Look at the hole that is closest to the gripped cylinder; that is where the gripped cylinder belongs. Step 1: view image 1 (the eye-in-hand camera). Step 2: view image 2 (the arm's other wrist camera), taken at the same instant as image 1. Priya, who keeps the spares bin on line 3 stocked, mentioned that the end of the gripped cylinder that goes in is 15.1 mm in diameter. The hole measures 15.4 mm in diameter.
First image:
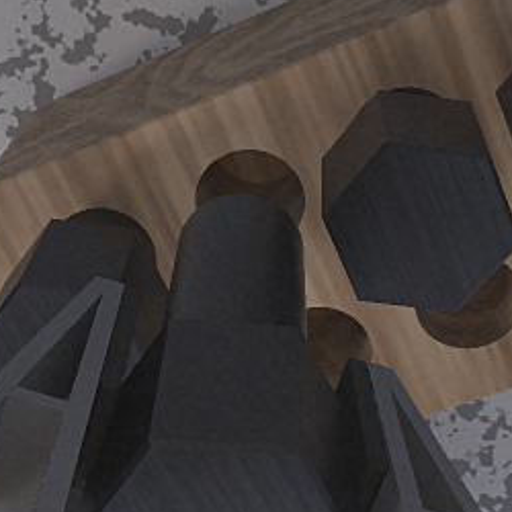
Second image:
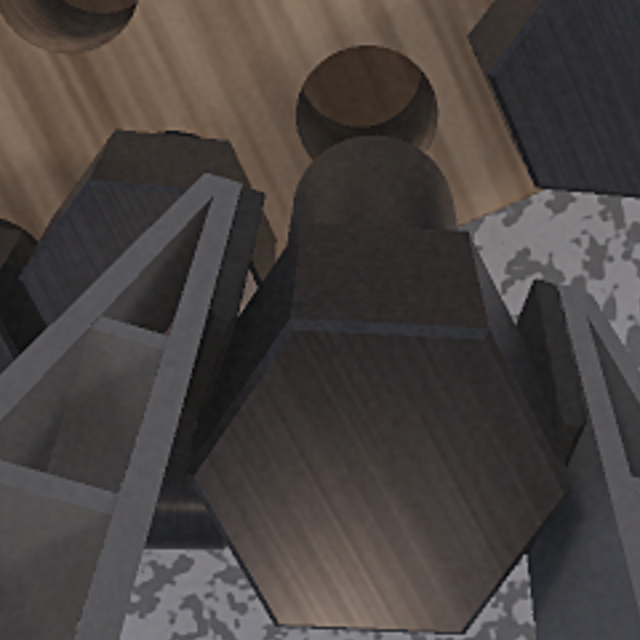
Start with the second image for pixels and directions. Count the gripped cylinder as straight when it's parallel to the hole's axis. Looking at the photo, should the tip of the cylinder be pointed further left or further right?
It should be pointed further left.
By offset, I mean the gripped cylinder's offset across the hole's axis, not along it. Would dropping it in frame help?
No
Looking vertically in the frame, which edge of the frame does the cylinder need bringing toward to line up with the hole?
The top edge
